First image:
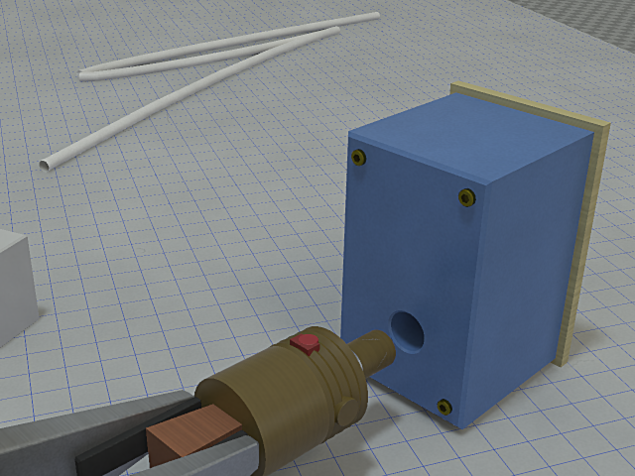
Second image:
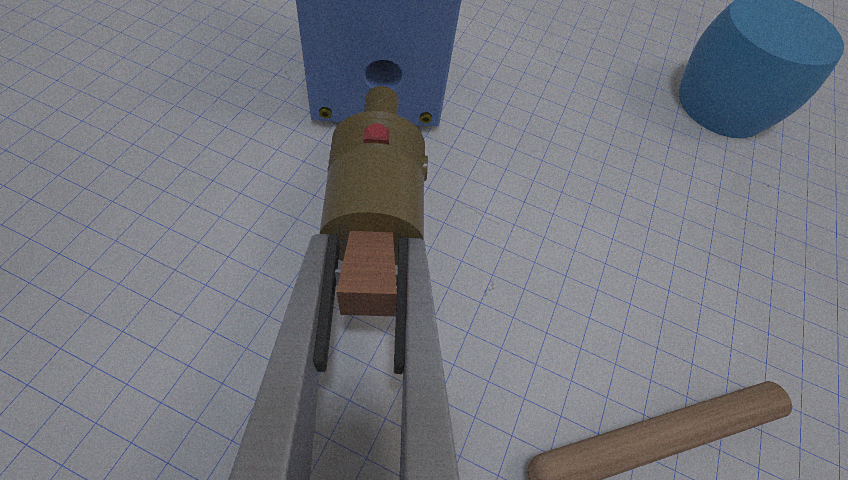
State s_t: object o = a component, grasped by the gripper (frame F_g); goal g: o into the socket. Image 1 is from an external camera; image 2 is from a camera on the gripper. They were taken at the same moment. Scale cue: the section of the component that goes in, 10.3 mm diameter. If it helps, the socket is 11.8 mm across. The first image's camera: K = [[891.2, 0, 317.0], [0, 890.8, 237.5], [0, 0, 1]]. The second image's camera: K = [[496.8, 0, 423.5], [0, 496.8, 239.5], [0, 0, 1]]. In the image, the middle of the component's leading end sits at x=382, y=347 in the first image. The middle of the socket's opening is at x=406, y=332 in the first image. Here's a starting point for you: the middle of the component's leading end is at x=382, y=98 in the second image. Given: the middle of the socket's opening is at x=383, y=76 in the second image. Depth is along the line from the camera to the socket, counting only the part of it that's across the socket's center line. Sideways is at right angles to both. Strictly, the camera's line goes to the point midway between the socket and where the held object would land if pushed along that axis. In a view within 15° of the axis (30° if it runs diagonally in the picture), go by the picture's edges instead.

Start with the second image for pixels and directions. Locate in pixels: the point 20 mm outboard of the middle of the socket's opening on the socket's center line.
x=382, y=121

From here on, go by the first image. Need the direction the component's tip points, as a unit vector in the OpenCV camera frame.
[0.72, -0.29, 0.63]

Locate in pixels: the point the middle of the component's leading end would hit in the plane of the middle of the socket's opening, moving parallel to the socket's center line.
x=405, y=333

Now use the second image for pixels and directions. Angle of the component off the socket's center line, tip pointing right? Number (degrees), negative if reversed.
2

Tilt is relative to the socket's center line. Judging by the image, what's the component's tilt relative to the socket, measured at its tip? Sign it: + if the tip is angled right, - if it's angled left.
2°

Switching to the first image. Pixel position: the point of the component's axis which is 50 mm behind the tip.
x=237, y=426

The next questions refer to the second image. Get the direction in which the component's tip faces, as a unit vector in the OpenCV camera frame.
[0.01, -0.85, 0.53]

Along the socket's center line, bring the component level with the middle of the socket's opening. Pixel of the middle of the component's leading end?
x=382, y=77

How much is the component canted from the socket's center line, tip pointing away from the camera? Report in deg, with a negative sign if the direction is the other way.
1

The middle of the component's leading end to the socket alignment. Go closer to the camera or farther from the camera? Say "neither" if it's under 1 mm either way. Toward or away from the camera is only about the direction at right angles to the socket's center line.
neither

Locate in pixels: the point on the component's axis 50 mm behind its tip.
x=372, y=233
